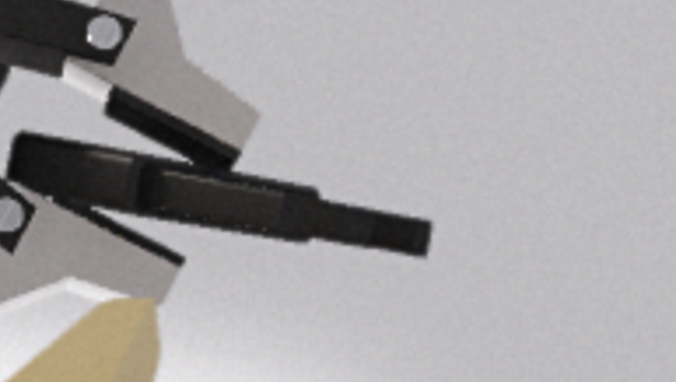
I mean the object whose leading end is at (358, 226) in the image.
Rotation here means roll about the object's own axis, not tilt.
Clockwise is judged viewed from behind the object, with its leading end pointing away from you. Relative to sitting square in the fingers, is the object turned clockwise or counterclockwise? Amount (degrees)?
19 deg clockwise
